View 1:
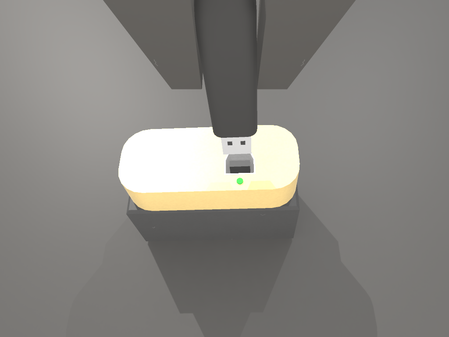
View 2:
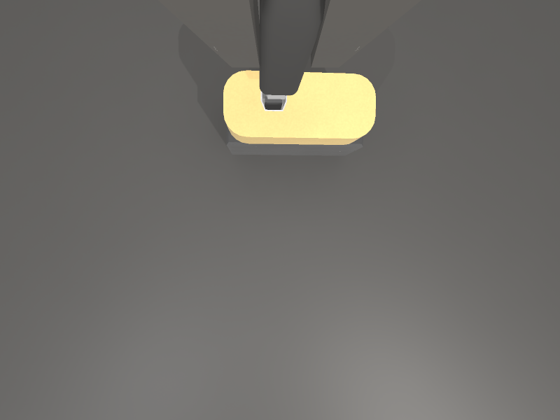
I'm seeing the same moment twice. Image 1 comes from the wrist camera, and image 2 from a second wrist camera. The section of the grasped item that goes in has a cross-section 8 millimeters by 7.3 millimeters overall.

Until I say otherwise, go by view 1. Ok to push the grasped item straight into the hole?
Yes. It's lined up and straight, so slide it straight in.
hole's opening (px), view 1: (239, 162)
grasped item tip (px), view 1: (237, 143)
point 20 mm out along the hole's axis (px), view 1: (236, 122)
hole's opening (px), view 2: (273, 98)
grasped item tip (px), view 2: (276, 88)
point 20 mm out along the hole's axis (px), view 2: (277, 76)
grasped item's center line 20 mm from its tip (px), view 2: (280, 59)
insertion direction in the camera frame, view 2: [-0.06, -0.06, 1.00]
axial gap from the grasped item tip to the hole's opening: 10 mm
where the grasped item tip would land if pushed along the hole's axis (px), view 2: (274, 98)
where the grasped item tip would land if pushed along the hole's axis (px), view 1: (238, 162)
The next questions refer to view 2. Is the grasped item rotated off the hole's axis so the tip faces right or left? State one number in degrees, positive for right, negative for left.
0
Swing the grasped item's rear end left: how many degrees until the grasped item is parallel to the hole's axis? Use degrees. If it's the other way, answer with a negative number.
0
